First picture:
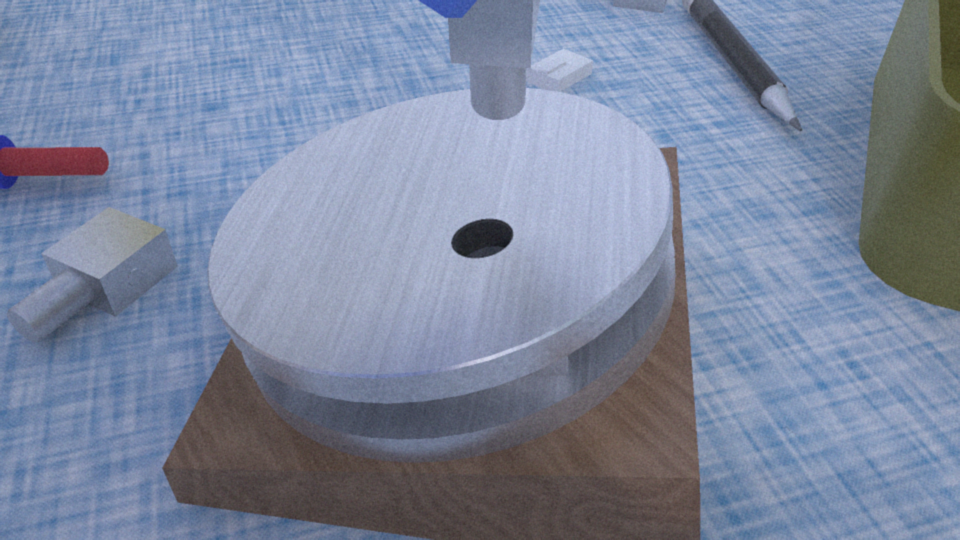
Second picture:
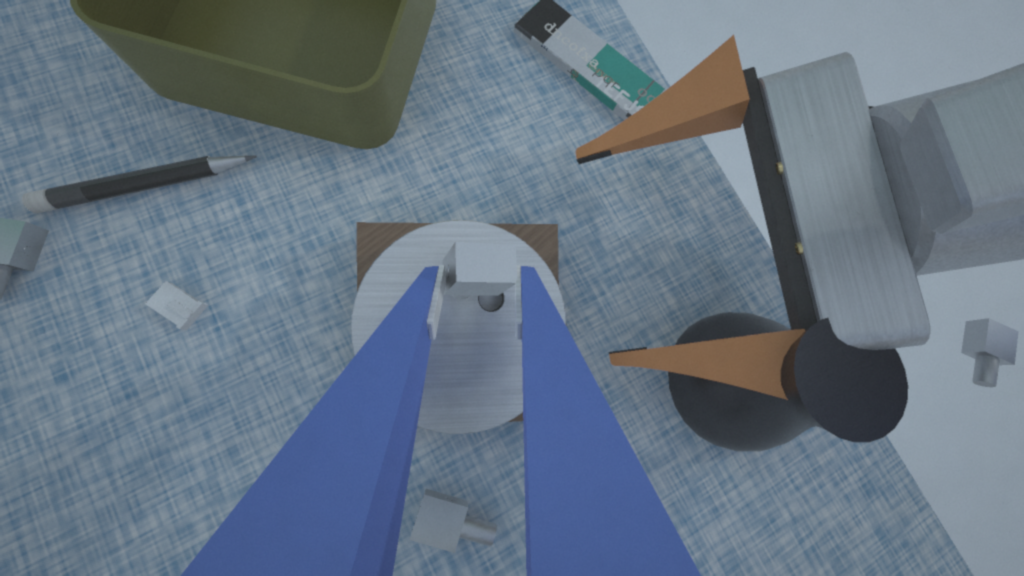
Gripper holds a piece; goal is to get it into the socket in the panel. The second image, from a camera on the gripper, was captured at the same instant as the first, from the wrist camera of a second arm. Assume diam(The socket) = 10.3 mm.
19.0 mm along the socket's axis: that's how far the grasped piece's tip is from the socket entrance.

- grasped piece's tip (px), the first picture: (498, 102)
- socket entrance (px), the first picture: (482, 237)
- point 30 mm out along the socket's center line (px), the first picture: (445, 82)
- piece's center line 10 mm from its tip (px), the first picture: (497, 54)
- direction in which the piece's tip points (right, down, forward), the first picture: [0.02, 0.60, 0.80]
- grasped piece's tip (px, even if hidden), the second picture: (460, 287)
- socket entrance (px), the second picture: (491, 298)
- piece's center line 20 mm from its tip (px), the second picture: (474, 274)
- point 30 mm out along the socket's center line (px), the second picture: (498, 299)
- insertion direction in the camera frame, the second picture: [-0.13, 0.02, 0.99]
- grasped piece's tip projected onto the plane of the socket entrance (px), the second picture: (459, 288)
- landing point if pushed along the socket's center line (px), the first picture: (515, 192)
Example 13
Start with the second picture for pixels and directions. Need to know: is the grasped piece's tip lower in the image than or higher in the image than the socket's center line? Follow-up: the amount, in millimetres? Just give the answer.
4.3 mm higher
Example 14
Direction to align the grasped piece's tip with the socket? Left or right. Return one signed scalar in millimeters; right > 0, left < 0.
13.0
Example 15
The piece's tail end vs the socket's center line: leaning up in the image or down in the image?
up
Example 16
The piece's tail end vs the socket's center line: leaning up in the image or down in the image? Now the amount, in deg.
11° up
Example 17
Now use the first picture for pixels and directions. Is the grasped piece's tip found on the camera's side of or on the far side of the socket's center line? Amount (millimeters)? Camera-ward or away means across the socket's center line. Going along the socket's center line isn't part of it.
11.5 mm to the far side
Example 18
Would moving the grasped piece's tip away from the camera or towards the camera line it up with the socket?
towards
